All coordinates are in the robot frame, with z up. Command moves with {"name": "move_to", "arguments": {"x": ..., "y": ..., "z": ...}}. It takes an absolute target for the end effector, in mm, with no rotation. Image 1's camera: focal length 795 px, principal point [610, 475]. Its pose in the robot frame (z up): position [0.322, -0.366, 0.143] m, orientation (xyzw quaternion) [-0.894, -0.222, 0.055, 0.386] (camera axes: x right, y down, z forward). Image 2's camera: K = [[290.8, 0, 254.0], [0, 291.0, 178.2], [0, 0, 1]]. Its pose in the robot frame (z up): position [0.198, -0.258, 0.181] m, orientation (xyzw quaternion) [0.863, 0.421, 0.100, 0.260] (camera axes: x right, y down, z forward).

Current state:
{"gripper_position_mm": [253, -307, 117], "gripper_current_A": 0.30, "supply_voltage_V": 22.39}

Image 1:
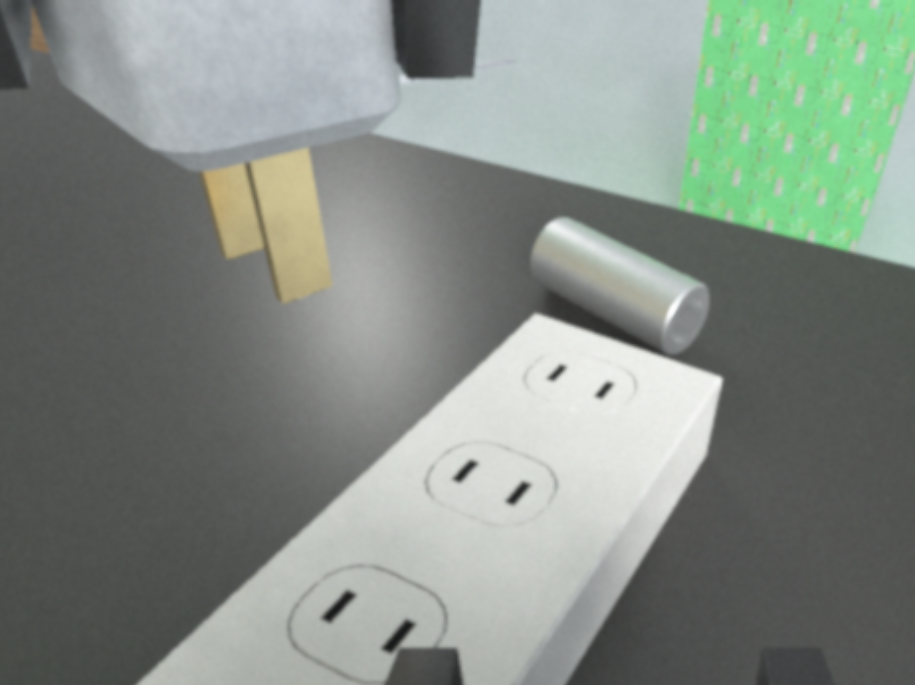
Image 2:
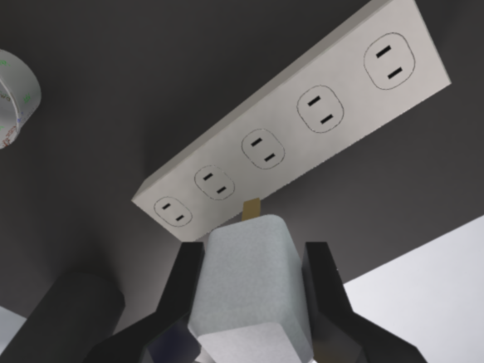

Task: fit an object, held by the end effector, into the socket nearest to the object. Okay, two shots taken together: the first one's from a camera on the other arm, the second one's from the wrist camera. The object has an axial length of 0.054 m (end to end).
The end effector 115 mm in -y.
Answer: {"name": "move_to", "arguments": {"x": 253, "y": -422, "z": 117}}
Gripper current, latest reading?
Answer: 0.30 A
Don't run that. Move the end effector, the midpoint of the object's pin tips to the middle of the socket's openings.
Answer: {"name": "move_to", "arguments": {"x": 257, "y": -309, "z": 52}}
